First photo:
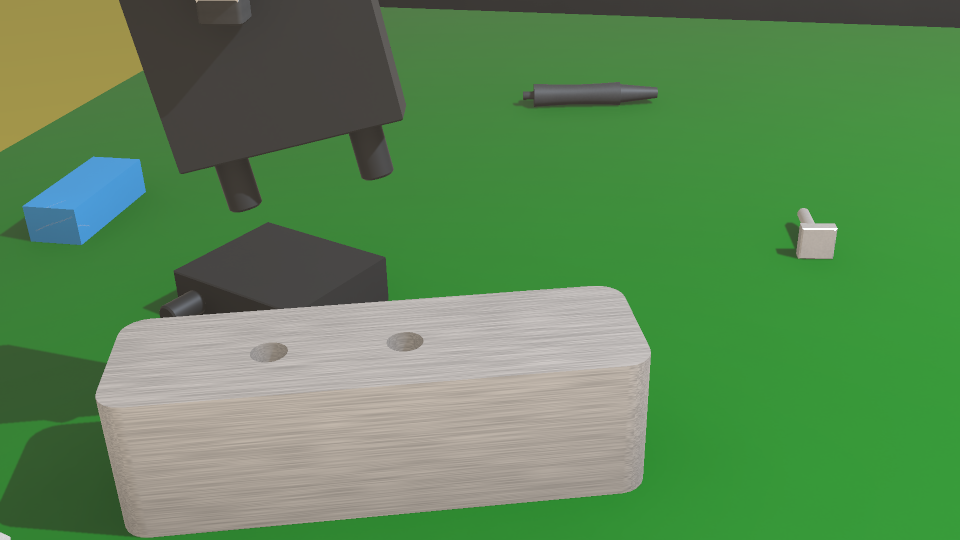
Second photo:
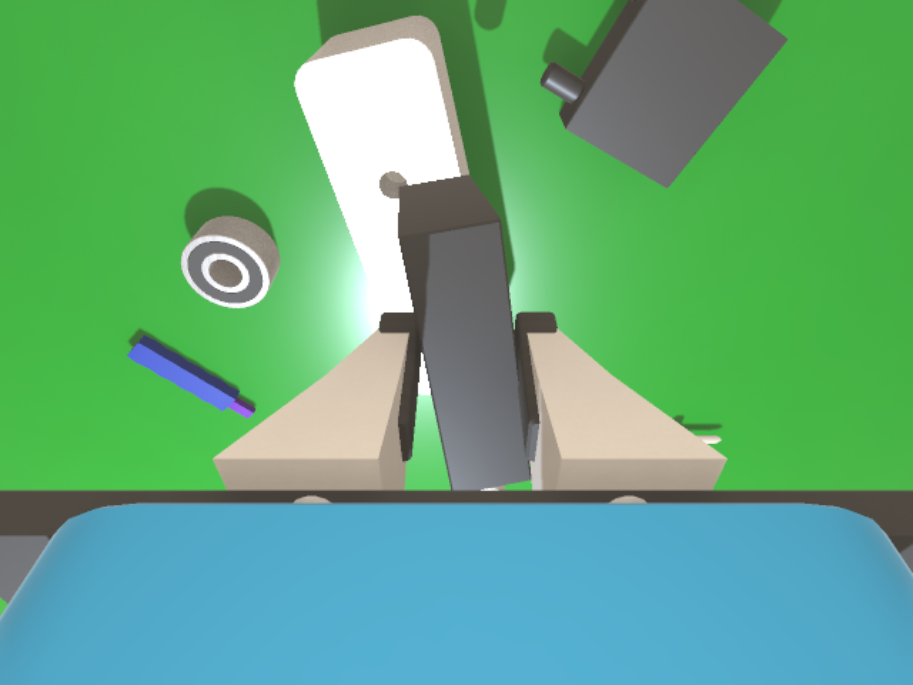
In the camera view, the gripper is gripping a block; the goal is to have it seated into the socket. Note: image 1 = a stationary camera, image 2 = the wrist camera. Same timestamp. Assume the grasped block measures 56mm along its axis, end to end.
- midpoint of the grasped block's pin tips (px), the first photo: (312, 191)
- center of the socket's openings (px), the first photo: (337, 346)
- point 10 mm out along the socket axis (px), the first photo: (333, 310)
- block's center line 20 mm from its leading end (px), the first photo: (286, 109)
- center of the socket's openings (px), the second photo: (407, 232)
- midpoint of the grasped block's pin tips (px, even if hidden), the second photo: (448, 271)
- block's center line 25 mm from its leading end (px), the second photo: (456, 306)
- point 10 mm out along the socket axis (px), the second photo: (405, 247)
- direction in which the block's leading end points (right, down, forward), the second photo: [-0.11, -0.44, 0.89]
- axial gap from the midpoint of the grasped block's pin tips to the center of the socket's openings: 0.0340 m
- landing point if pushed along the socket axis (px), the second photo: (450, 214)
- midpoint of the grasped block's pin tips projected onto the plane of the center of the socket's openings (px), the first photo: (325, 316)

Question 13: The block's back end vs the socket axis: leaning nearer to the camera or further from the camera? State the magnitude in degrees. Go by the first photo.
further, 9.6°

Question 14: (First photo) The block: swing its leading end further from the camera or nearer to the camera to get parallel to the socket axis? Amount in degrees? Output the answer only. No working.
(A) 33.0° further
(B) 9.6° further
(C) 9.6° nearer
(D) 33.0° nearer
B

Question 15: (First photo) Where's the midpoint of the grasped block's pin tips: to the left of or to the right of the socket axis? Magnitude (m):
left, 0.0022 m

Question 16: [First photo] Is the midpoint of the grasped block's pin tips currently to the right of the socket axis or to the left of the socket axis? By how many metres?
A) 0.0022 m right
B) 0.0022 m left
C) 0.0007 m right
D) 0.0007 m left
B

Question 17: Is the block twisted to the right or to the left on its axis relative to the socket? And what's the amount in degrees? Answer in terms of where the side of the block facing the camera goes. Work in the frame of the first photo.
left, 4.3°

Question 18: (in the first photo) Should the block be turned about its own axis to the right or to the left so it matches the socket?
right

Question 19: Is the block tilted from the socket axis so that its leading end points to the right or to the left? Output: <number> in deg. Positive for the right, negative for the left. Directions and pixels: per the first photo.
+10.9

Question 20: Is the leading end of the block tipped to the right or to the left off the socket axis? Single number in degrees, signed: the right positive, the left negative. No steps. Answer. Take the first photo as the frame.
+10.9

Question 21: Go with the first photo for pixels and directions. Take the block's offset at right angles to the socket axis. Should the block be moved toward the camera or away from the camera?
toward the camera

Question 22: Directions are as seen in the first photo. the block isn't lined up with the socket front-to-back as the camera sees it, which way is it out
back, away from the camera

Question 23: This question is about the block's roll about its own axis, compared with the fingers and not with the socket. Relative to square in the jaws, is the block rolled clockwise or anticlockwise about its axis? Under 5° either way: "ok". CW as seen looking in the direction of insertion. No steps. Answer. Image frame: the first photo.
anticlockwise
